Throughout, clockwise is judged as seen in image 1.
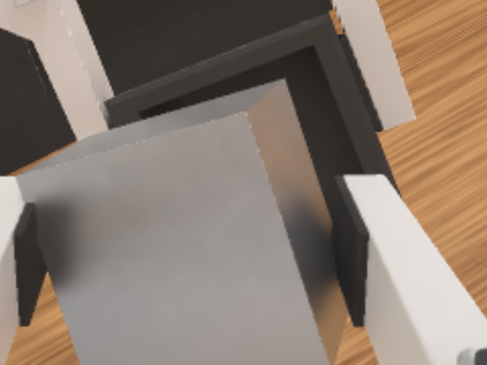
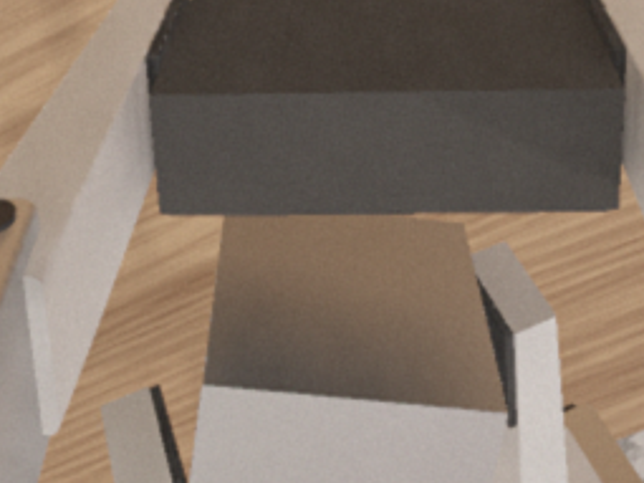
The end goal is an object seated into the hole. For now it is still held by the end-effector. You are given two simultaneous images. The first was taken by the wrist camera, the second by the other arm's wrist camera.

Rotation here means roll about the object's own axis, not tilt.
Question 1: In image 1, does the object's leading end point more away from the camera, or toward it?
away
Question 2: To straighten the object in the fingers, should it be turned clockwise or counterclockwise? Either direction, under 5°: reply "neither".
clockwise
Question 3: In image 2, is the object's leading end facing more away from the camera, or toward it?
toward
